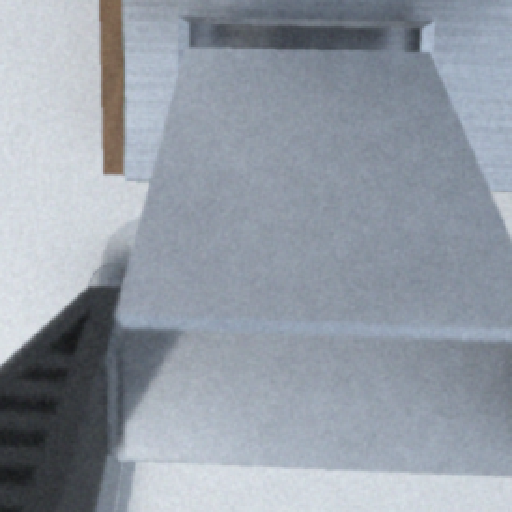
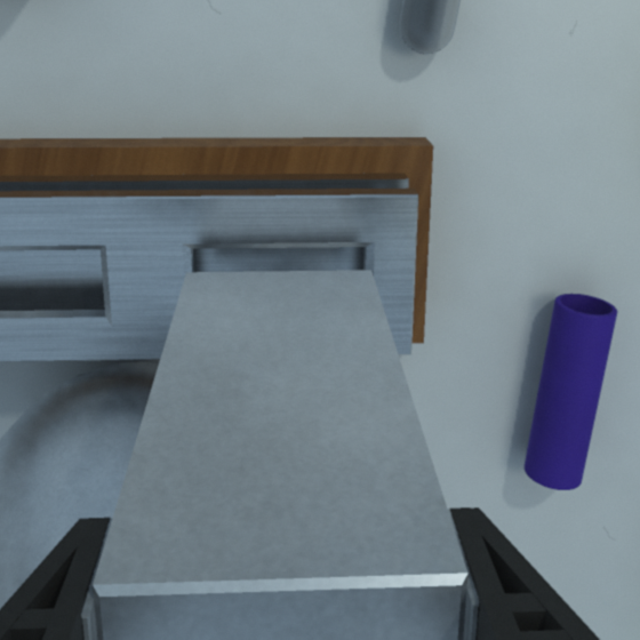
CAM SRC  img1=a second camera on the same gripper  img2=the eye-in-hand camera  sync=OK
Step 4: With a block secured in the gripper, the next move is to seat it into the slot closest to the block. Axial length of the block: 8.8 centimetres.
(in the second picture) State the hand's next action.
It's lined up and straight, so guide it straight in.
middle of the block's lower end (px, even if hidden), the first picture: [304, 94]
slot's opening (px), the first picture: [303, 74]
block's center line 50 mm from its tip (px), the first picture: [314, 224]
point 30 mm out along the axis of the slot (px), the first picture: [307, 136]
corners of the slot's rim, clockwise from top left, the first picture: [187, 25], [424, 30], [417, 122], [187, 117]
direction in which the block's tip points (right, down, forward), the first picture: [0.07, -0.35, 0.94]
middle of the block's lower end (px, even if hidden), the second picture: [279, 303]
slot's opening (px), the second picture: [279, 284]
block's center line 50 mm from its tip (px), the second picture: [281, 437]
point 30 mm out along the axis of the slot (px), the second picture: [280, 344]
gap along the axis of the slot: 10.9 mm
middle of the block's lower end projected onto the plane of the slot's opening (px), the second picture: [279, 284]
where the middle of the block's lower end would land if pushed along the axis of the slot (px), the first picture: [303, 74]
